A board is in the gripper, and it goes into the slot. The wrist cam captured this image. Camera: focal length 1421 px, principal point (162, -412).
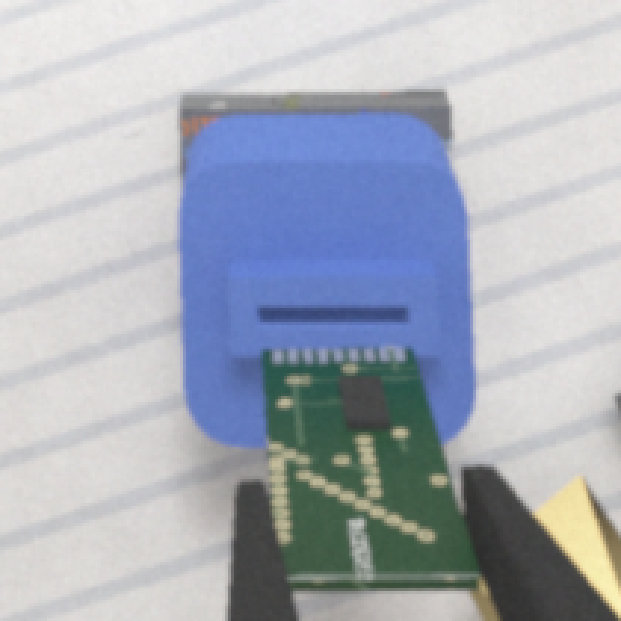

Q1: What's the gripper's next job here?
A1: It's lined up and straight, so push it straight in.

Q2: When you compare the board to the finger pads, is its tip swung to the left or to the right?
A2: right
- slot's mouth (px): (333, 316)
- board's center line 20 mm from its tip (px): (350, 431)
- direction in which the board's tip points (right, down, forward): [0.04, 0.07, 1.00]
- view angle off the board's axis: 24 degrees
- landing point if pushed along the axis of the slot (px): (333, 319)
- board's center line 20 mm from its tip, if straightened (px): (345, 431)
